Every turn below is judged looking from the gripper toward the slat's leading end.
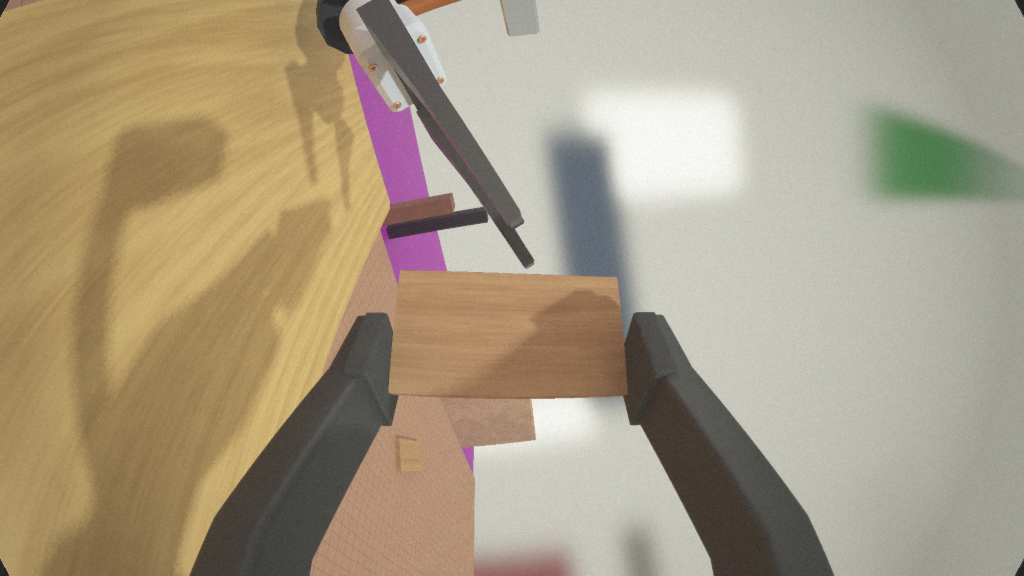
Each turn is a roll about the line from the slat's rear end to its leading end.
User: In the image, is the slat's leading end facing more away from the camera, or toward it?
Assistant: Away

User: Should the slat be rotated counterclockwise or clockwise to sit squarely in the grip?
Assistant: Counterclockwise
